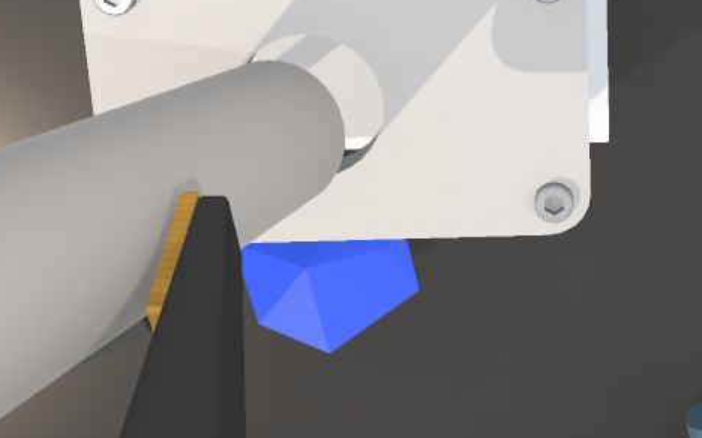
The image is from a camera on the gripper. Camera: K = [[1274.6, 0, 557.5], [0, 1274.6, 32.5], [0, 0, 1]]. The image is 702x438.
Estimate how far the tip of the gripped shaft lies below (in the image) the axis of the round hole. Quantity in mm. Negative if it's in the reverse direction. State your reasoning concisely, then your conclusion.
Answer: Tip at [275, 133], round hole at [308, 106]
Gap along the axis ≈ 5.1 mm
Pushed straight in, it lands at [282, 122]
Its miss has a component of 15.6 px toward the bottom of the picture
Scale that way ≈ 6.48 px/mm
Offset = 15.6 / 6.48 = 2.4 mm
So: 2.4
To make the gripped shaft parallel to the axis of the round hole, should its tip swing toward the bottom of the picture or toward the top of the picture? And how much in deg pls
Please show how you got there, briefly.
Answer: Tip at [275, 133]
50 mm back along its center line: [102, 221]
If it were straight, that would be at [173, 284]
The difference has a component of 59.8 px toward the top of the picture
At about 8.83 px/mm, that's 59.8 / 8.83 = 6.8 mm
Its rear end leans asin(6.8 / 50) = 8° that way, so its tip points toward the bottom of the picture
So: up, 8°
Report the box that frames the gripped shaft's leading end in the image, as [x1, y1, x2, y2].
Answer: [212, 68, 339, 198]
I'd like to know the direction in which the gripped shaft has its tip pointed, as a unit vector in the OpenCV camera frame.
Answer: [0.15, -0.11, 0.98]
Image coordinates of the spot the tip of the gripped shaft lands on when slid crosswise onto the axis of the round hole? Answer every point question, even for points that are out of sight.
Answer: [302, 117]
